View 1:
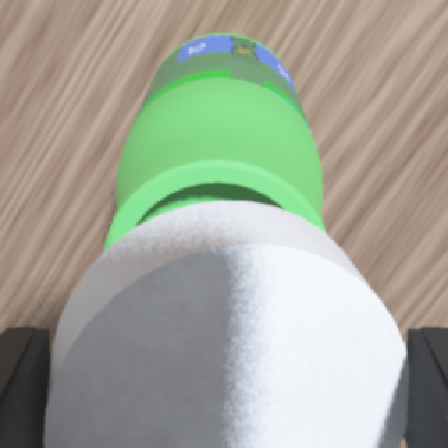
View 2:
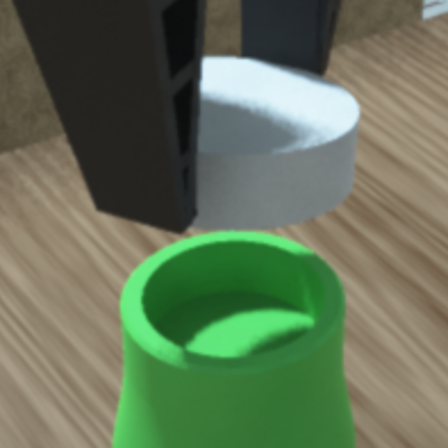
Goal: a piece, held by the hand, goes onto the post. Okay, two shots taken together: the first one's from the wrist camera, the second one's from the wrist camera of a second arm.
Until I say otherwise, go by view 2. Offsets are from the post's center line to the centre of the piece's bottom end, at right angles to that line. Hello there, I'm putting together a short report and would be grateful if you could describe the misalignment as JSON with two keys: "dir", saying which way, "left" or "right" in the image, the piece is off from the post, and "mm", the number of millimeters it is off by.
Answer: {"dir": "left", "mm": 1.8}

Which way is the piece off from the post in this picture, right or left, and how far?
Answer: Left, 1.8 mm

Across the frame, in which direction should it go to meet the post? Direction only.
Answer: right

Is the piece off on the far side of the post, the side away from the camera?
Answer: Yes

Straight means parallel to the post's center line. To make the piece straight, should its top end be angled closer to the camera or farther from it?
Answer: It should be angled closer to the camera.

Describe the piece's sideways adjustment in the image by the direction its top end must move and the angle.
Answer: Left, 3°

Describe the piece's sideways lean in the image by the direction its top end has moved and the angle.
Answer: Right, 3°
